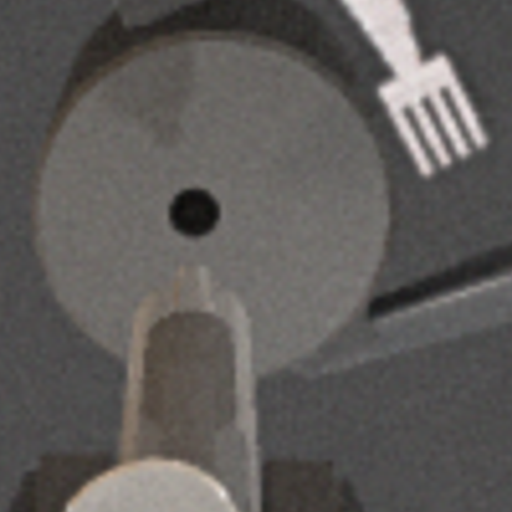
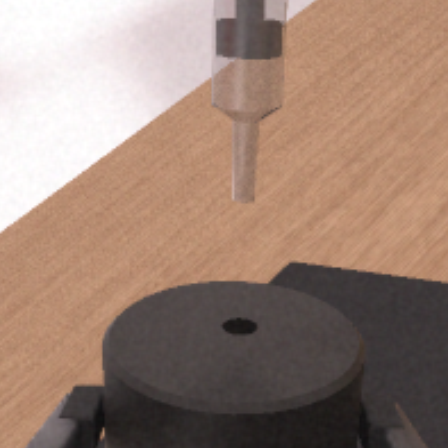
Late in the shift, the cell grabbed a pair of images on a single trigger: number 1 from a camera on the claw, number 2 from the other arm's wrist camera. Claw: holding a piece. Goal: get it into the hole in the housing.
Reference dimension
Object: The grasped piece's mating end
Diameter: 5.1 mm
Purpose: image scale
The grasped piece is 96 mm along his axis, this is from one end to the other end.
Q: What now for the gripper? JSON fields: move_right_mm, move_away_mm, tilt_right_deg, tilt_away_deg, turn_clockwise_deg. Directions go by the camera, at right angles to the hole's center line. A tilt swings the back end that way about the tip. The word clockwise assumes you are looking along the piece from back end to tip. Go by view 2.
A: {"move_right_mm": 0.1, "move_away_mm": 0.0, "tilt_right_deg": 0, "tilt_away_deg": 0, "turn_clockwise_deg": 0}
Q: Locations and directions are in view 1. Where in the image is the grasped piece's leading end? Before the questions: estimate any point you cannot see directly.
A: [192, 277]
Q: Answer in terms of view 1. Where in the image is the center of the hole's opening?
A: [194, 212]
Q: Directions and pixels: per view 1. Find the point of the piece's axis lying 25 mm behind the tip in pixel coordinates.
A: [190, 353]
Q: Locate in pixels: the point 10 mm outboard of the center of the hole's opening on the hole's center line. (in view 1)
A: [193, 234]
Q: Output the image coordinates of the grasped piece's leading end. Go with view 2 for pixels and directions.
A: [243, 199]
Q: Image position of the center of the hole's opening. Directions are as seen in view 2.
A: [240, 326]
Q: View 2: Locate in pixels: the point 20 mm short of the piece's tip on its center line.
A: [247, 97]
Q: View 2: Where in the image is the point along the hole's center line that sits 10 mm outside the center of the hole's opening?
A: [241, 281]
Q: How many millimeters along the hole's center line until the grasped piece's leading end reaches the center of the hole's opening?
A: 27 mm
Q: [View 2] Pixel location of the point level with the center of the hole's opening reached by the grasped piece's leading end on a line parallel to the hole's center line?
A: [239, 326]
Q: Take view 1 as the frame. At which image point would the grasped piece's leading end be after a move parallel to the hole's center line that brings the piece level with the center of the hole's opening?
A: [194, 213]
